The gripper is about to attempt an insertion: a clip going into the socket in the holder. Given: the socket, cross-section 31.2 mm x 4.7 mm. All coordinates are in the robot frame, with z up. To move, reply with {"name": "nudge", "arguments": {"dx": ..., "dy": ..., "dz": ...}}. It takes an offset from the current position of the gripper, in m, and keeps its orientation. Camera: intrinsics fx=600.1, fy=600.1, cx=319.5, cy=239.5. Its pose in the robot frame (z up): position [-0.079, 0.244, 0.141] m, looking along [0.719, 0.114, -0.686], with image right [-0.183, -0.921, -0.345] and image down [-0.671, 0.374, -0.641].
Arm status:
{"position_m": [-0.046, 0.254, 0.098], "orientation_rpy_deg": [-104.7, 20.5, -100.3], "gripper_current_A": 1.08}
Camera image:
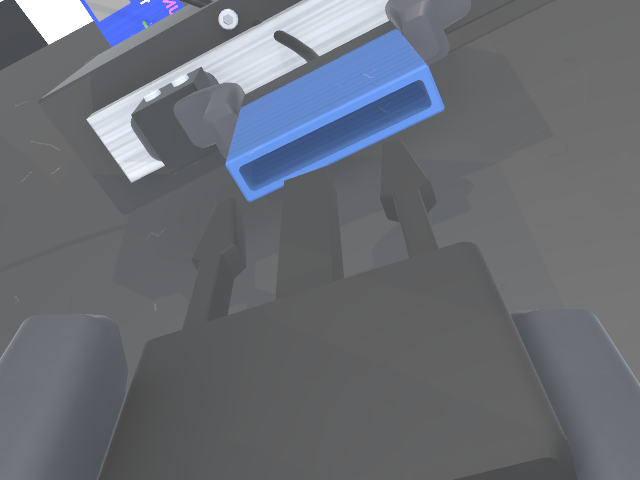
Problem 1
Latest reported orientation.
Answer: [-104.7, 20.5, -100.3]
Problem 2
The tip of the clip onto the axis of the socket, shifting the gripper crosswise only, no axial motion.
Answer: {"name": "nudge", "arguments": {"dx": 0.000, "dy": -0.005, "dz": 0.001}}
